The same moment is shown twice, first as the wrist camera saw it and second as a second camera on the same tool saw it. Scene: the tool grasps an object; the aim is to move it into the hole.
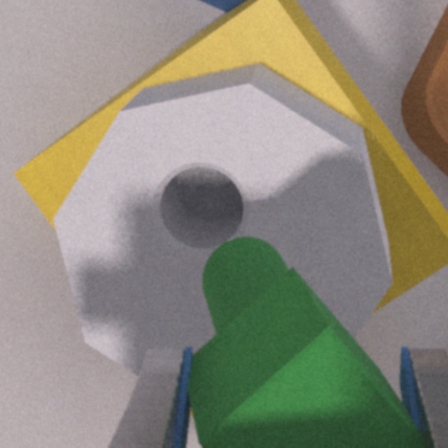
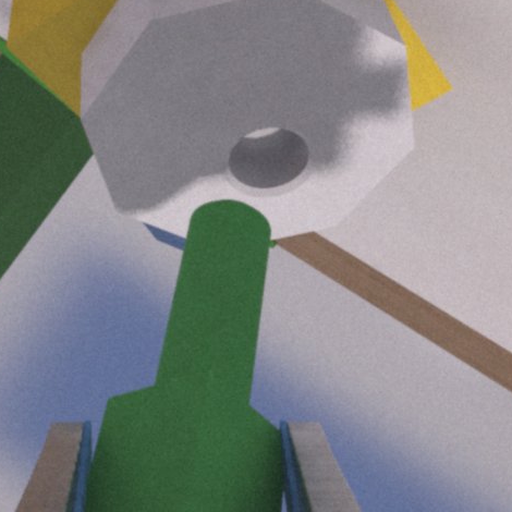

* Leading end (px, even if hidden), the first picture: x=242, y=275
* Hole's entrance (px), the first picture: x=200, y=210
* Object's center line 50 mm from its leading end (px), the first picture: x=296, y=397
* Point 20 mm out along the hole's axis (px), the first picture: x=184, y=246
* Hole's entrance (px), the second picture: x=269, y=163
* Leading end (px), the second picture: x=231, y=219
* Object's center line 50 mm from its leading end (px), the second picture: x=186, y=480
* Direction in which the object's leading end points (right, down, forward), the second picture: [0.18, -0.66, 0.73]
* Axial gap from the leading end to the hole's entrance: 2.03 cm
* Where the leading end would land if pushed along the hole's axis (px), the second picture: x=219, y=147
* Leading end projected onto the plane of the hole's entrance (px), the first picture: x=253, y=235
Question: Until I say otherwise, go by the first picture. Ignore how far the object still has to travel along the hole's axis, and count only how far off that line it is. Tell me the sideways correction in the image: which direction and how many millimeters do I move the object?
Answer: Left, 11.7 mm
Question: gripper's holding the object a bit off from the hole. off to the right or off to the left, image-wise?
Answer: to the right
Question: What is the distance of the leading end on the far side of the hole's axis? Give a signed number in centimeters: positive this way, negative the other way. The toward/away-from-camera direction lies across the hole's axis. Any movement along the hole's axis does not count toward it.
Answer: 0.11
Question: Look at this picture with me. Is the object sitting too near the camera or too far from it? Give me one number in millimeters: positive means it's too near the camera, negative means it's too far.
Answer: -1.1 mm
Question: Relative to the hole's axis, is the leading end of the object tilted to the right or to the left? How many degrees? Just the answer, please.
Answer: Left, 12 deg
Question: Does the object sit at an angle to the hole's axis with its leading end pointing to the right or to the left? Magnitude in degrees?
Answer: Left, 12 deg
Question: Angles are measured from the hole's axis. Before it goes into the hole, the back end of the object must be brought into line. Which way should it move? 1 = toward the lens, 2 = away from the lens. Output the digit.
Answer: 2
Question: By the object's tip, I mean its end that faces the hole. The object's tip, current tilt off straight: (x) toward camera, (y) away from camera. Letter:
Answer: y
